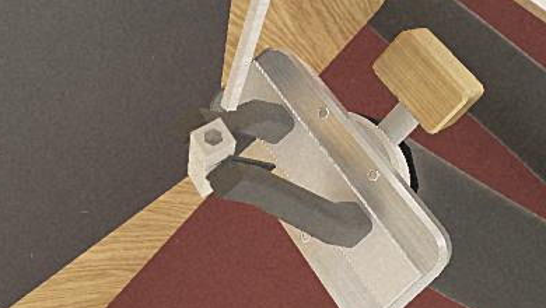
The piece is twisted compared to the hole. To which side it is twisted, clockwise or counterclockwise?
Clockwise
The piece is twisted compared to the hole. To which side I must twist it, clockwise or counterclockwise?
Counterclockwise
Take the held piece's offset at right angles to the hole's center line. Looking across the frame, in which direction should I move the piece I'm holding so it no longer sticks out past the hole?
To the left.
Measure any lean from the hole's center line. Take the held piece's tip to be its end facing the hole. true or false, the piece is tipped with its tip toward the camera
true
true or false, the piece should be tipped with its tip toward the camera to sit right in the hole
false
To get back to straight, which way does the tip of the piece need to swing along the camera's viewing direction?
Away from the camera
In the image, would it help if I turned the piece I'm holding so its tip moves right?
Yes
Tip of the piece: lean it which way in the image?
Right
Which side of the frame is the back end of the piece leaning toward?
Right
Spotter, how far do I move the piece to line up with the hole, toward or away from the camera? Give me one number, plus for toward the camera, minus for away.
-0.9 mm
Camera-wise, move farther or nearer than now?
Farther
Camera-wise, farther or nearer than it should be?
Nearer
